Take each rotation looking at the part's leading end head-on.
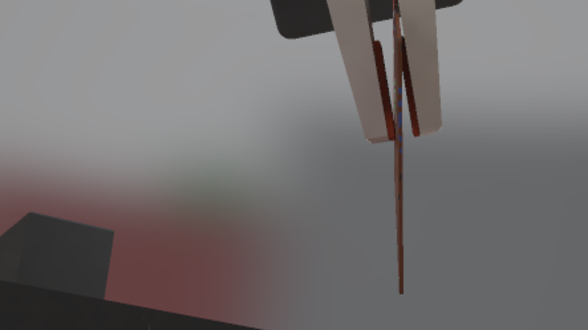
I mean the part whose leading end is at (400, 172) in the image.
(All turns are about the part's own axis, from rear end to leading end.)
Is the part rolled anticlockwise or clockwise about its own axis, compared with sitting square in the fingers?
Clockwise
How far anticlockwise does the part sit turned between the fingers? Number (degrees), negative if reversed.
-9
